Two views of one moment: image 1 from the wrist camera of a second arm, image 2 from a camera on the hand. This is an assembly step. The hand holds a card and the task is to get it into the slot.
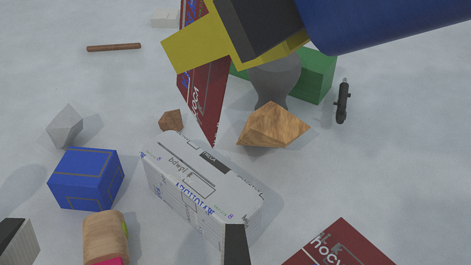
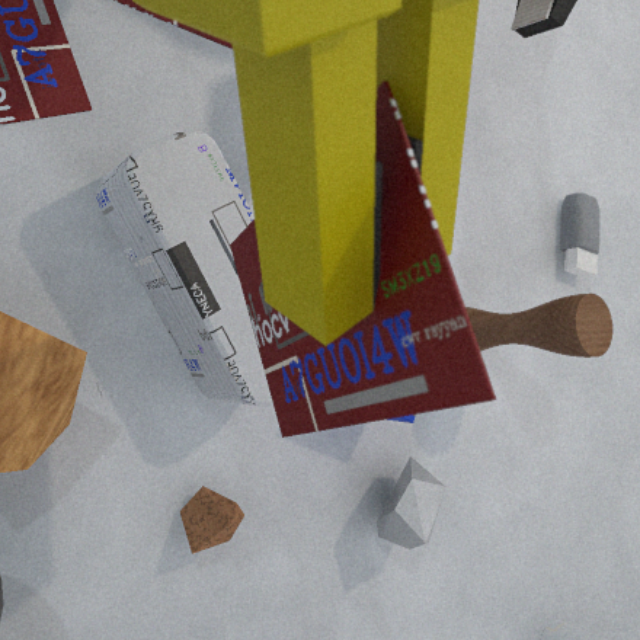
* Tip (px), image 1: (194, 115)
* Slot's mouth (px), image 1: (184, 163)
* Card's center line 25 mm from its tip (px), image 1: (197, 85)
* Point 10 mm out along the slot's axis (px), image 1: (183, 152)
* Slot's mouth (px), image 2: (250, 297)
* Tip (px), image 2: (256, 338)
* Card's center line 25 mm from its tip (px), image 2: (291, 317)
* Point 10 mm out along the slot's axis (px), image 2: (265, 294)
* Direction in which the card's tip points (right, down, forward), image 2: [-0.47, 0.31, 0.82]
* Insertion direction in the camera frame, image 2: [-0.59, 0.14, 0.79]
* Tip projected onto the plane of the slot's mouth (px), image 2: (217, 340)
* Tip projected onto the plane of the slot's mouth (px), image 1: (197, 144)
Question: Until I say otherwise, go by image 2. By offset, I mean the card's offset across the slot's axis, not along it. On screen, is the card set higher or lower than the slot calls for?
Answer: lower
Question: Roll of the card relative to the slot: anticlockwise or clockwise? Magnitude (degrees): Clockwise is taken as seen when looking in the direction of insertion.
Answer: Clockwise, 18°
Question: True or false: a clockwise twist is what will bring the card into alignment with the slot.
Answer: False
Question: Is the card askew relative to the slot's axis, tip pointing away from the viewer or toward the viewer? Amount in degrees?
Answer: Away, 6°
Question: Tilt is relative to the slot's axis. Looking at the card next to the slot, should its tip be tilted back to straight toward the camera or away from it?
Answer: Its tip should be tilted back toward the camera.
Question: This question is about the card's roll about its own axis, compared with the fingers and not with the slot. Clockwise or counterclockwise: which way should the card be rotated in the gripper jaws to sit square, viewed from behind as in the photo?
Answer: Counterclockwise
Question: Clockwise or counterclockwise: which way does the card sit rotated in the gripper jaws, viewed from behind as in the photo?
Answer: Clockwise
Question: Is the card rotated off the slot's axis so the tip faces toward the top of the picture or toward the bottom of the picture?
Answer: Down
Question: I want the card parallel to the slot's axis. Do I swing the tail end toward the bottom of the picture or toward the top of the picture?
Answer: Down
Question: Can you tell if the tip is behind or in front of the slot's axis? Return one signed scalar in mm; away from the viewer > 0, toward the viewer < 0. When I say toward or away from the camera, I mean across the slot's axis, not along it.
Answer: -12.5
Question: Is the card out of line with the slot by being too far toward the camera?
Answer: Yes
